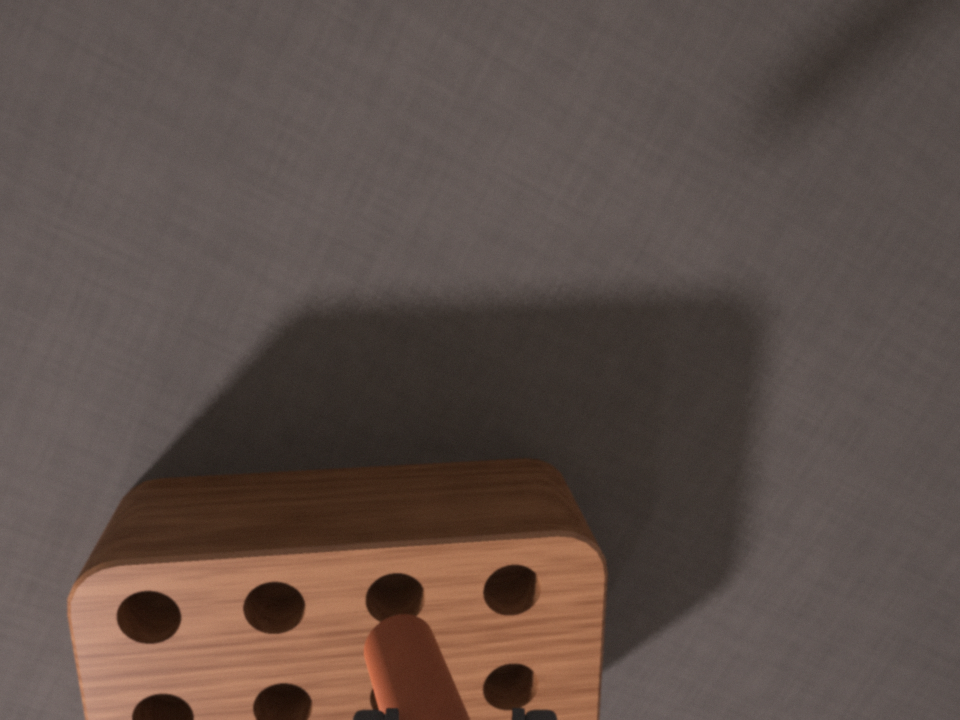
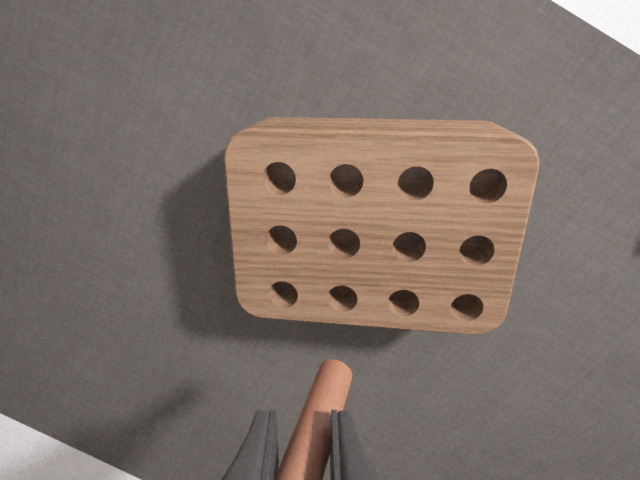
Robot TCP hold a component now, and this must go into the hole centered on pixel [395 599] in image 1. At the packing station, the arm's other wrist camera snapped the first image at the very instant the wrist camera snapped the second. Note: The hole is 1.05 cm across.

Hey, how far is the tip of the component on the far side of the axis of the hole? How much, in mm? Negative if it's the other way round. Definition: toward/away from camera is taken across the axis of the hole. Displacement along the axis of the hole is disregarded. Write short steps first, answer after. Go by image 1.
Image 1: leading end at [399, 646], hole at [395, 599]
Image 2: leading end at [335, 373], hole at [342, 298]
Let g be the gap along the axis, d the offset away from image 1's camera, and s the offset to the right in image 1
s ≈ 0.1 mm
In image 1 it looks 6.5 mm out along the axis: 0.55 g + 0.83 d = 6.5
In image 2 it looks 21.8 mm out along the axis: 0.52 g - 0.85 d + 0.11 s = 21.8
Solving: g = 26.3 mm, d = -9.6 mm
Answer: -9.6
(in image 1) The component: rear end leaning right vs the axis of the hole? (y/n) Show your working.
Leading end at [399, 646]
10 mm back along its center line: [414, 688]
If it were straight, that would be at [402, 693]
The difference has a component of 11.9 px right
At about 7.63 px/mm, that's 11.9 / 7.63 = 1.6 mm
Its rear end leans asin(1.6 / 10) = 9° that way, so its leading end points left
Answer: Yes
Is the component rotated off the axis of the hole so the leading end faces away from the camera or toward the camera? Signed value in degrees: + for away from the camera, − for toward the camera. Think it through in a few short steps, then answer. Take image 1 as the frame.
Leading end at [399, 646]
10 mm back along its center line: [414, 688]
If it were straight, that would be at [402, 693]
The difference has a component of 3.0 px toward the camera
At about 6.27 px/mm, that's 3.0 / 6.27 = 0.5 mm
Its rear end leans asin(0.5 / 10) = 3° that way, so its leading end points away from the camera
Answer: 3
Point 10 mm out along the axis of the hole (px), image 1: [398, 633]
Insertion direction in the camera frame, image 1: [-0.13, -0.31, 0.94]
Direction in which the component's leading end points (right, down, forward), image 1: [-0.28, -0.25, 0.93]
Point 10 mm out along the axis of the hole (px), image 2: [339, 314]
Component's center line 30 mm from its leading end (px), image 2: [304, 463]
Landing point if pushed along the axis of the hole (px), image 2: [342, 322]
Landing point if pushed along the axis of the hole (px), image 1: [392, 550]
